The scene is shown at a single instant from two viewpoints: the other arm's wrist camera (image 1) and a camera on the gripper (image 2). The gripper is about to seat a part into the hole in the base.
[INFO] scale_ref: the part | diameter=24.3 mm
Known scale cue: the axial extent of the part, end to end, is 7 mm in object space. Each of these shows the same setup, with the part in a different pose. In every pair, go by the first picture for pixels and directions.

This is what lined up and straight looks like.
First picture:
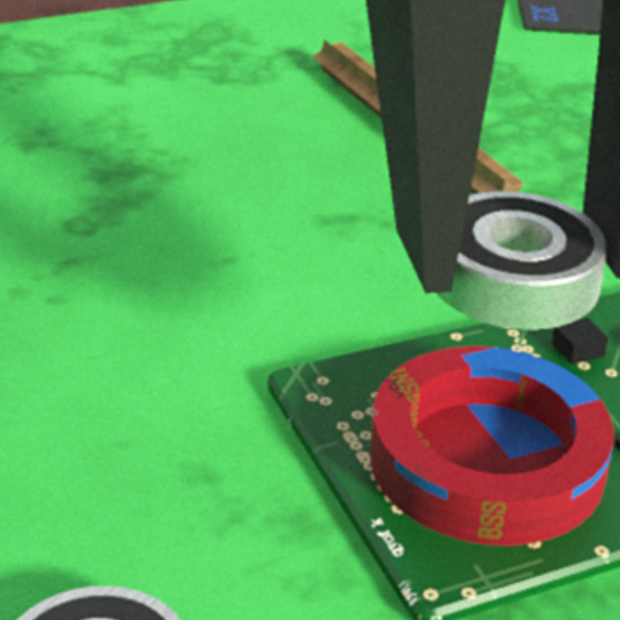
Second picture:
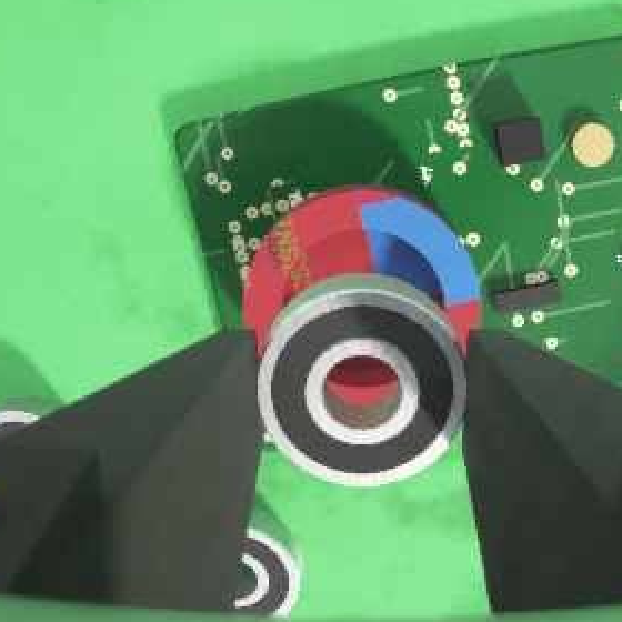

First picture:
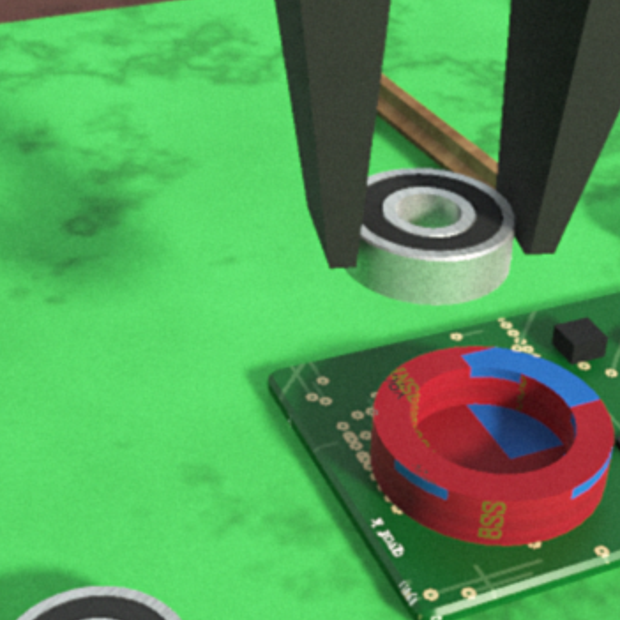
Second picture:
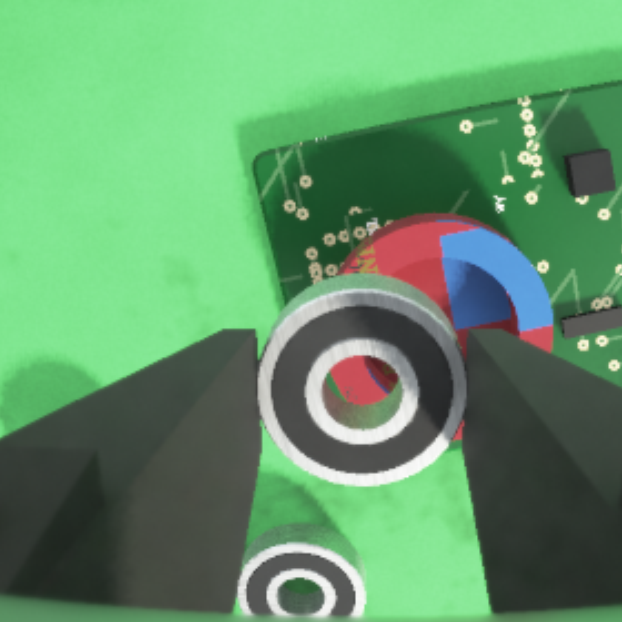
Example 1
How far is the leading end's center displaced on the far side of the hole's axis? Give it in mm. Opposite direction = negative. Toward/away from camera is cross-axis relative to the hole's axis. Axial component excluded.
0.1
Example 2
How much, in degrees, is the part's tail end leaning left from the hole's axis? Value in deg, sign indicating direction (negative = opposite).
-0.3

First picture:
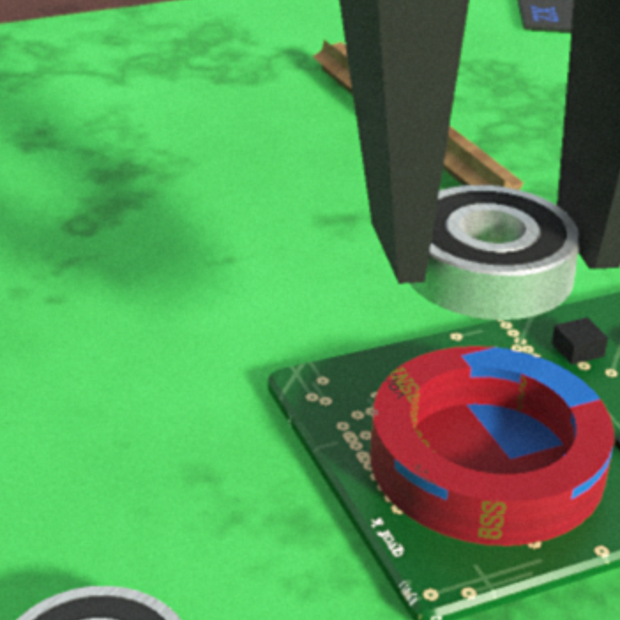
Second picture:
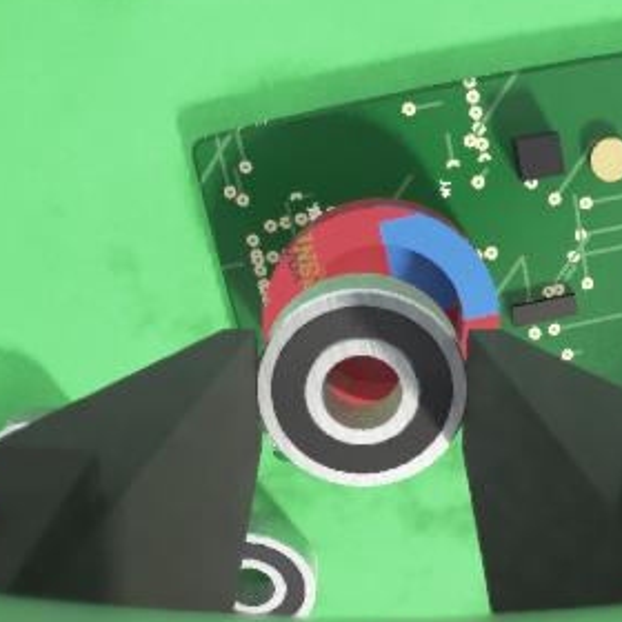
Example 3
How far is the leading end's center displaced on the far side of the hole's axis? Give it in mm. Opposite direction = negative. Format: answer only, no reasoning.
1.4
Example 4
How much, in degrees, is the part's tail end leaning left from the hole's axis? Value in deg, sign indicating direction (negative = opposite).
1.0

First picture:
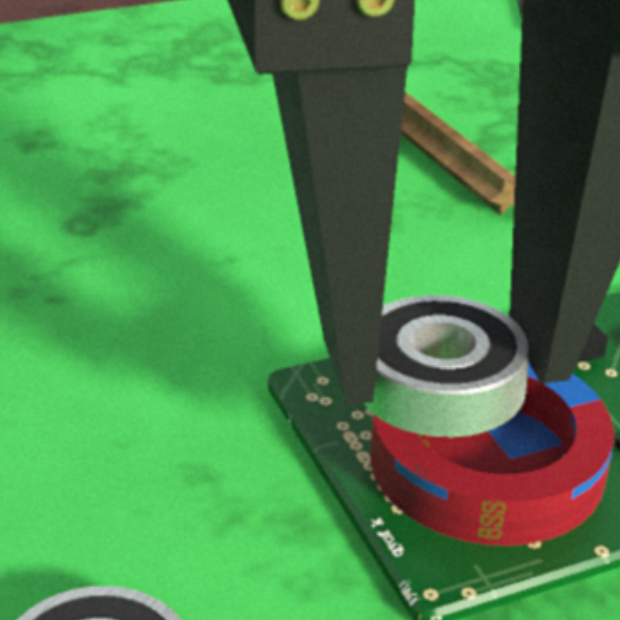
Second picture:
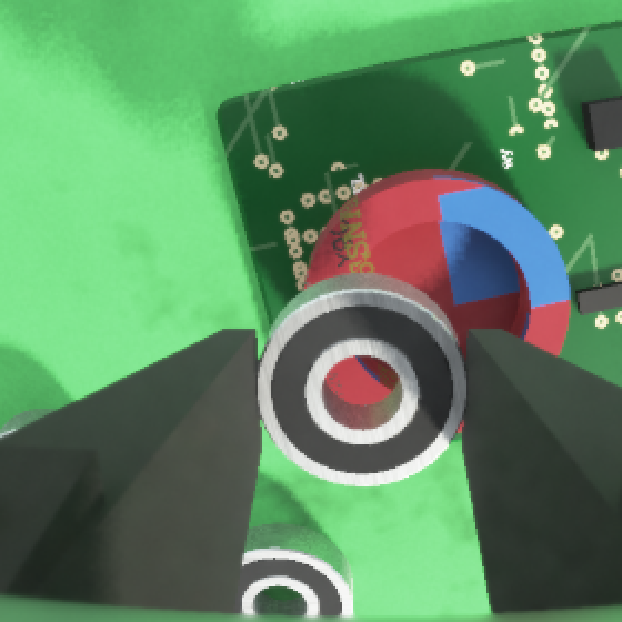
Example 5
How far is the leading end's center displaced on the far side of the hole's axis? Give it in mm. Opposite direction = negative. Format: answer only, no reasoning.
-7.0
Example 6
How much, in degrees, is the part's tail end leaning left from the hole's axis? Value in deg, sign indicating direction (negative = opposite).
1.8

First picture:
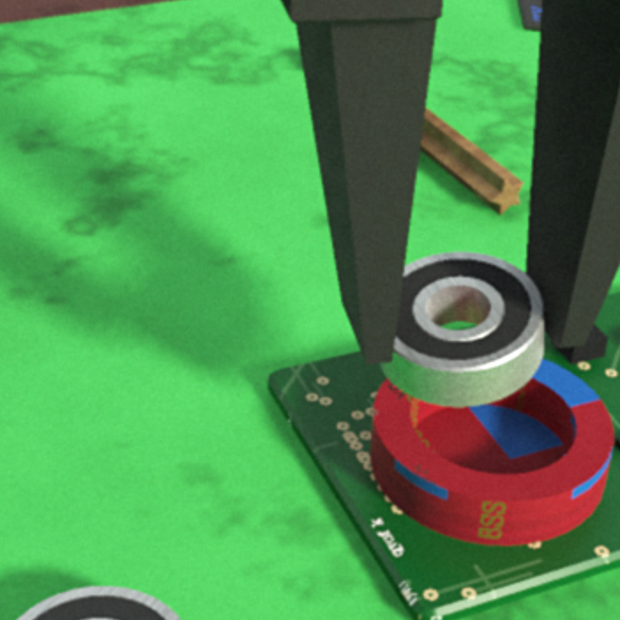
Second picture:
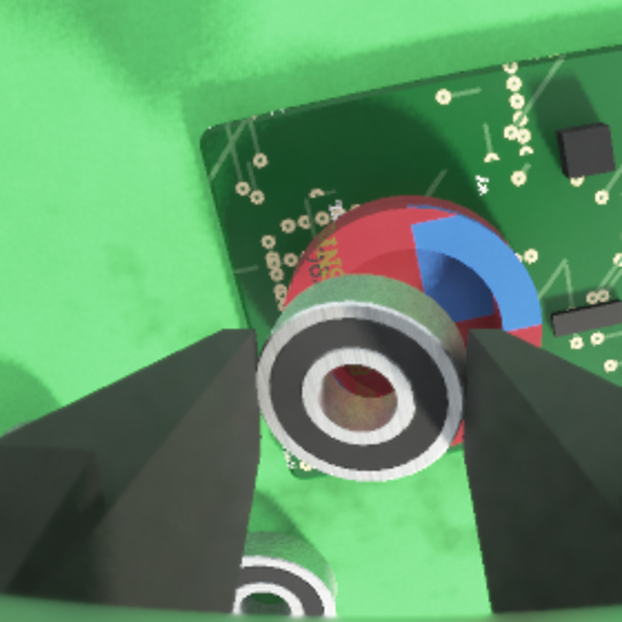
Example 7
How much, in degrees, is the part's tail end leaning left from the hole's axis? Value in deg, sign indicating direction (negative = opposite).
6.2

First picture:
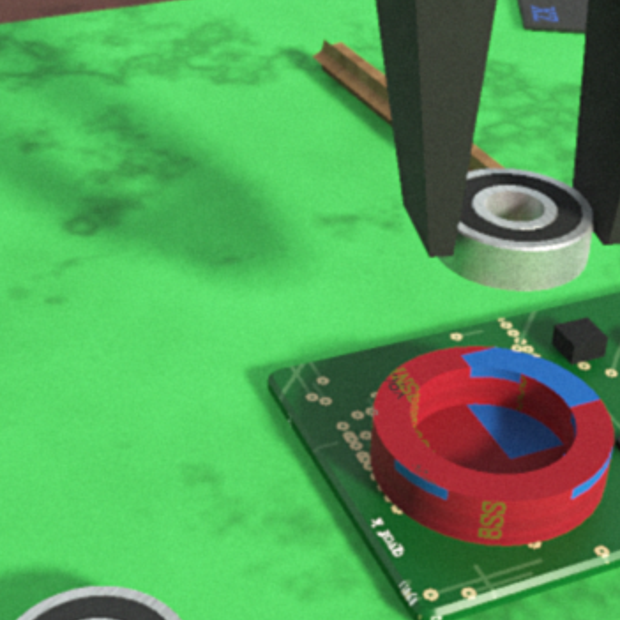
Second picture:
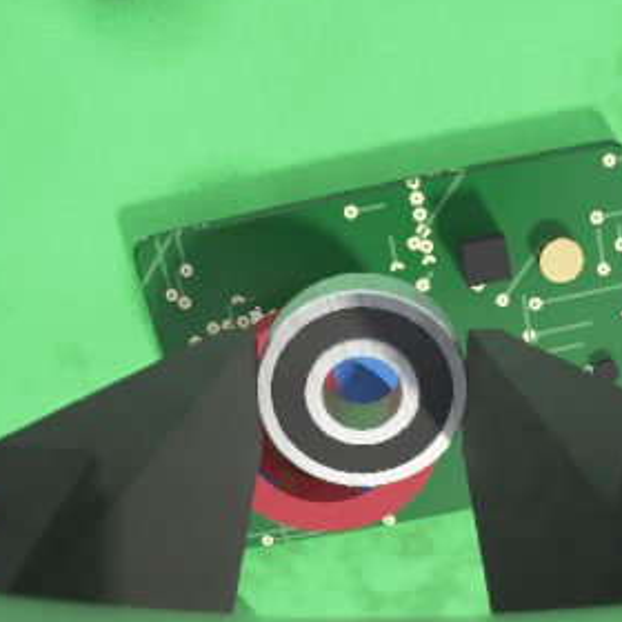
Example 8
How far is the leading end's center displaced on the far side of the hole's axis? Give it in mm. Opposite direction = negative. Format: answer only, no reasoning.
18.7
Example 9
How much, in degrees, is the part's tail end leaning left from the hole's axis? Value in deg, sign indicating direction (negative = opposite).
0.0
